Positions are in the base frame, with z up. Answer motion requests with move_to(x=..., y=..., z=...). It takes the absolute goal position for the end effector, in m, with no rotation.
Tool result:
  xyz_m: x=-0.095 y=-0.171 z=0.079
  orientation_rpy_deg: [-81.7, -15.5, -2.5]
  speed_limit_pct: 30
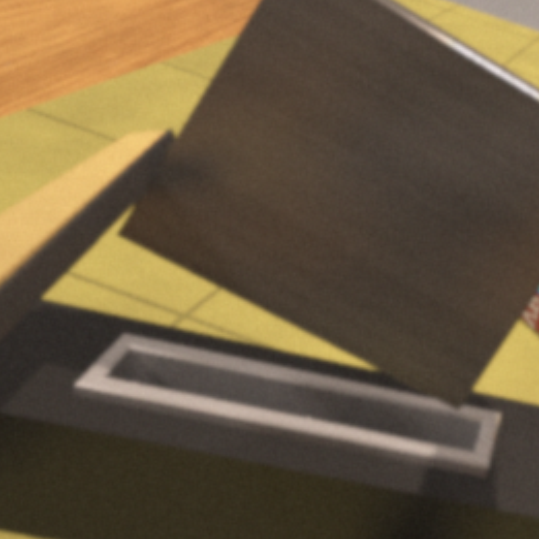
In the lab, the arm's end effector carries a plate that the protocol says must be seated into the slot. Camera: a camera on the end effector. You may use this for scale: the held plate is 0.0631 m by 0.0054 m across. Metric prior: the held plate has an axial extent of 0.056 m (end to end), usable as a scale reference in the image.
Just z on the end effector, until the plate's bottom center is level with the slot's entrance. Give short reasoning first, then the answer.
Now at x=-0.095 y=-0.171 z=0.079
Move by x=0.000 y=0.000 z=-0.019
x: -0.095 + 0.000 = -0.095
y: -0.171 + 0.000 = -0.171
z: 0.079 - 0.019 = 0.060
=> move_to(x=-0.095, y=-0.171, z=0.060)

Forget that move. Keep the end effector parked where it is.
move_to(x=-0.095, y=-0.171, z=0.079)
